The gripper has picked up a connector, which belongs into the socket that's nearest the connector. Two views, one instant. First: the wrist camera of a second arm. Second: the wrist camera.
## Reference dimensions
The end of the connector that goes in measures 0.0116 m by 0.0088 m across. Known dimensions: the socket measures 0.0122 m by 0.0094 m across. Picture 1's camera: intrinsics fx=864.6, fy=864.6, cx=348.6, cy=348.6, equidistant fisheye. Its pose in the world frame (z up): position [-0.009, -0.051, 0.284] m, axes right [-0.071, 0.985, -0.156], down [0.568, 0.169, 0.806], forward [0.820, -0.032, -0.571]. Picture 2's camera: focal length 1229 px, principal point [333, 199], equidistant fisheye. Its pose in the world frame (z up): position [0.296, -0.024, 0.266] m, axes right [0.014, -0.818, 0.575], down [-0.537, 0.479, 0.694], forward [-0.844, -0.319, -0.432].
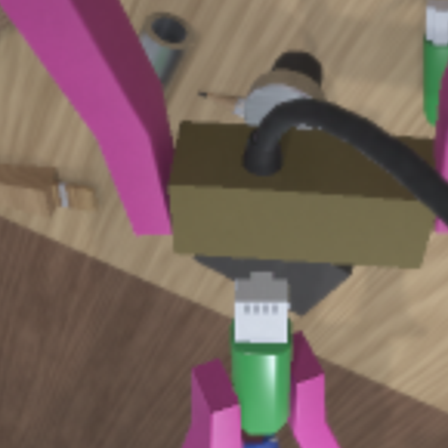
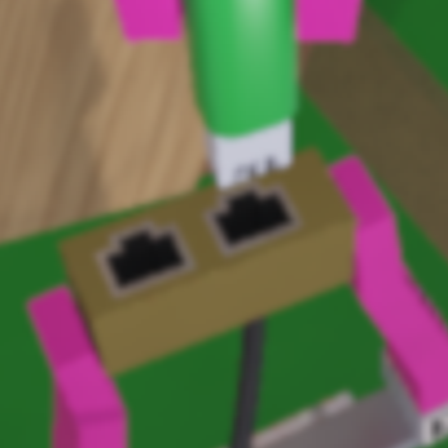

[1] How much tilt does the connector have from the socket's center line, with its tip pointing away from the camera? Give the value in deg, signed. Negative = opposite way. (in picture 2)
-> +2

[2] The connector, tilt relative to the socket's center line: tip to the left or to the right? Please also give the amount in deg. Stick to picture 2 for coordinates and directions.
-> right, 1°

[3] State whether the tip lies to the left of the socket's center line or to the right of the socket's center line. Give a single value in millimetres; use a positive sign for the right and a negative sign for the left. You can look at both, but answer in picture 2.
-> -0.4
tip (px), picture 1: [261, 290]
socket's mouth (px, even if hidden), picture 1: [259, 231]
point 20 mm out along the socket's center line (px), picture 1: [257, 290]
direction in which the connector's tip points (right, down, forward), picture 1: [0.08, -0.56, -0.82]
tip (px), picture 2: [248, 160]
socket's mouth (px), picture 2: [252, 219]
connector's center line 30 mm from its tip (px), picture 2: [240, 34]
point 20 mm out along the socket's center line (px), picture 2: [250, 146]
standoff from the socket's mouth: 18.3 mm
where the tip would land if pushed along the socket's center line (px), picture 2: [250, 226]
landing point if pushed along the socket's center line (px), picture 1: [263, 235]
